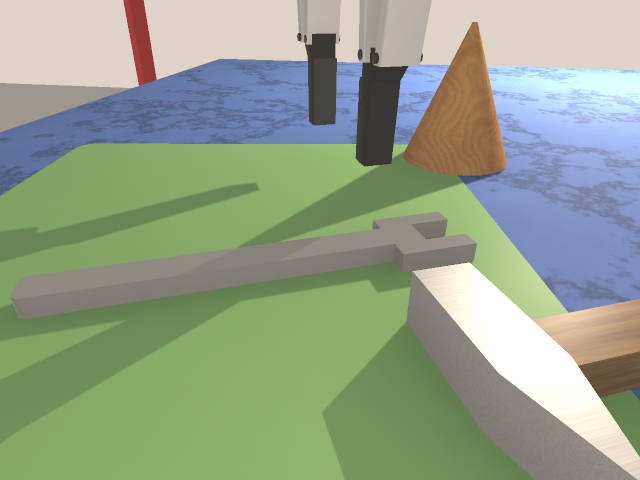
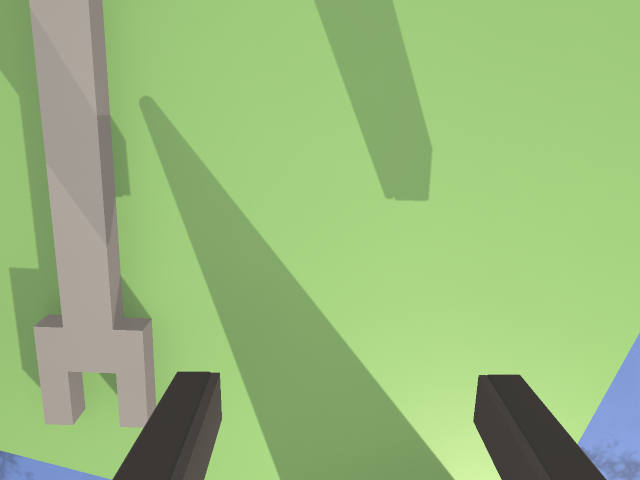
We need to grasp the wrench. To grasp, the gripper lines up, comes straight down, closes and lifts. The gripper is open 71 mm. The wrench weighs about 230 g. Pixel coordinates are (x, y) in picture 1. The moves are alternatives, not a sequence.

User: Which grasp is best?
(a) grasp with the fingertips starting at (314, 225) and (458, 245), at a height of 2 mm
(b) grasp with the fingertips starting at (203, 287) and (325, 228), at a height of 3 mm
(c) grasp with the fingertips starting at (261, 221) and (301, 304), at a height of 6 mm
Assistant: (c)
